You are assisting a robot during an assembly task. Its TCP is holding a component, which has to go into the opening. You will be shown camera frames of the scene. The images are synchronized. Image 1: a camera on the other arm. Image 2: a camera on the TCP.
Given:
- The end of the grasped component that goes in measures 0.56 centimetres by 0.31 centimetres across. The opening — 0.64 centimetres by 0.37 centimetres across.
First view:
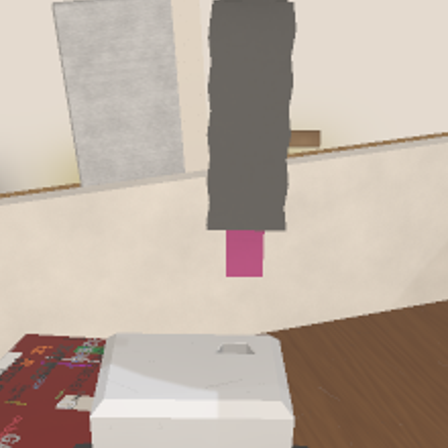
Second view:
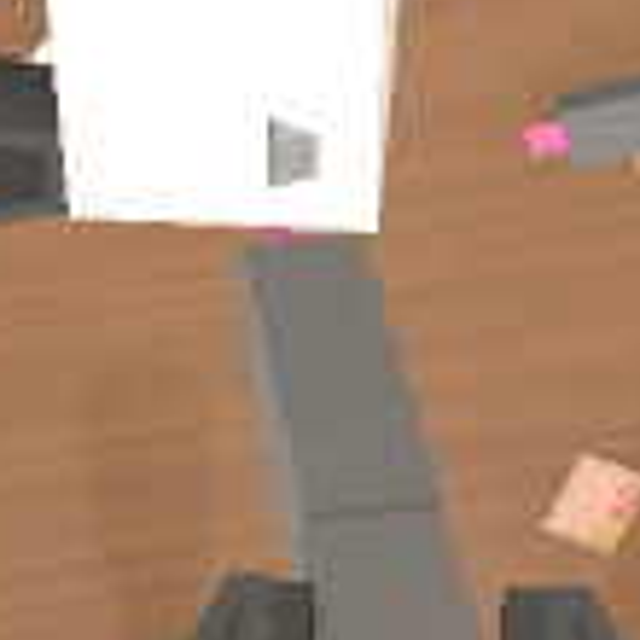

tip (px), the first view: [243, 275]
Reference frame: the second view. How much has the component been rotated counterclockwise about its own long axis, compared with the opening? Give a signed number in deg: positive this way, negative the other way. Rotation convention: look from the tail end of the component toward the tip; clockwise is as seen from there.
0
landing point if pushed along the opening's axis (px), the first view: [239, 345]
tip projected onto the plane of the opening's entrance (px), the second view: [301, 165]
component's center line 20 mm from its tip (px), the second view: [333, 418]
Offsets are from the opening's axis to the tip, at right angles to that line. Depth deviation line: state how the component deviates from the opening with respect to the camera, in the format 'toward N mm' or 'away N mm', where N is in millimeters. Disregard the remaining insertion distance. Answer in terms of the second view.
away 1 mm
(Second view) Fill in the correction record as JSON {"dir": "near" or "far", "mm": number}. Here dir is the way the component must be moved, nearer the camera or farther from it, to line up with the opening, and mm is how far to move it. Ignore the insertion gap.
{"dir": "near", "mm": 1}
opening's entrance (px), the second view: [292, 156]
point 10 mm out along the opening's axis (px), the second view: [280, 228]
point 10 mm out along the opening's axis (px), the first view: [238, 288]
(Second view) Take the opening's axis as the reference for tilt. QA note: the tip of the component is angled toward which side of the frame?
Left
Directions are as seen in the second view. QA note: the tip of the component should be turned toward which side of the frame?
Right
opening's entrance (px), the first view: [235, 347]
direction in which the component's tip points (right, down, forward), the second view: [-0.20, -0.70, 0.68]
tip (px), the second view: [288, 251]
